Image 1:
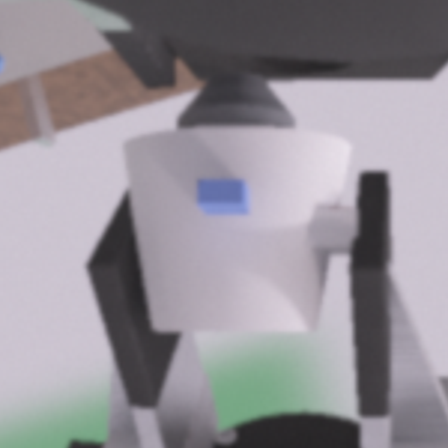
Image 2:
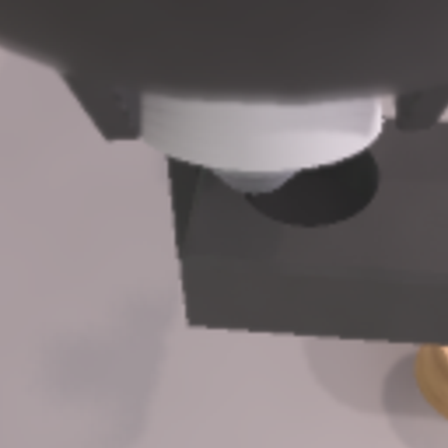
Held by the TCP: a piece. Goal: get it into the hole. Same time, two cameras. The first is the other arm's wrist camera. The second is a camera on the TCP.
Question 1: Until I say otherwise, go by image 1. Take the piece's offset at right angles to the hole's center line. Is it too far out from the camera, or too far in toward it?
Too far out from the camera, 3.6 mm.

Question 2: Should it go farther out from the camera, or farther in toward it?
Farther in toward the camera, 3.6 mm.

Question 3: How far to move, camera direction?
3.6 mm toward the camera.

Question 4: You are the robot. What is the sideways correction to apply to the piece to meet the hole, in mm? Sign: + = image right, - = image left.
+7.6 mm

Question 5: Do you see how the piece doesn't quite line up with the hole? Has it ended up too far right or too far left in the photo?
It's ended up too far left.

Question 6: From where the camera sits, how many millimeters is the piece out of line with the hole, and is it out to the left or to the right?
7.6 mm, to the left

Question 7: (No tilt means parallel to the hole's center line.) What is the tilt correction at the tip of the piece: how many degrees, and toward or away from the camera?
7.9° toward the camera
